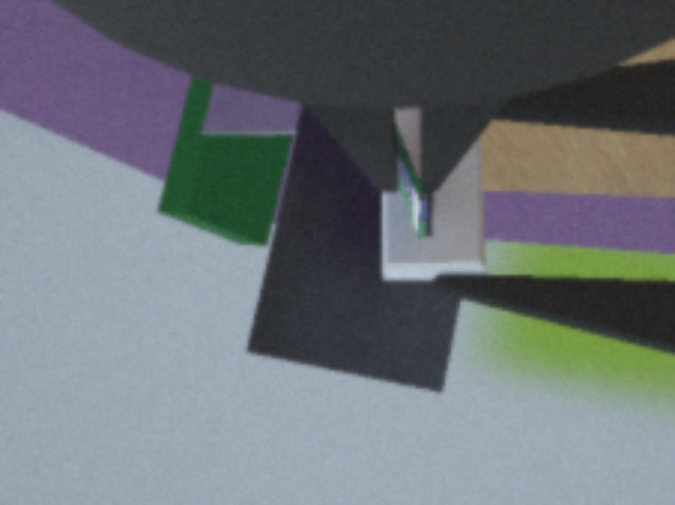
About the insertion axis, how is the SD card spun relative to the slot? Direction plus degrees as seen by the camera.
CCW 20°
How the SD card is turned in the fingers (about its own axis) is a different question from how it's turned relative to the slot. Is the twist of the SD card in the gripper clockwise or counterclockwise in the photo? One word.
counterclockwise
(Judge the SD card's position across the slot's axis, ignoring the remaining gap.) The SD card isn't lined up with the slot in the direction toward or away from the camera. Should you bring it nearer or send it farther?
Farther
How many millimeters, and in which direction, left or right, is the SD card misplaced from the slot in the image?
5.6 mm, left
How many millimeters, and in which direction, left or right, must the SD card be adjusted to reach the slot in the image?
5.6 mm, right
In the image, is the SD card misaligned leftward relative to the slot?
Yes
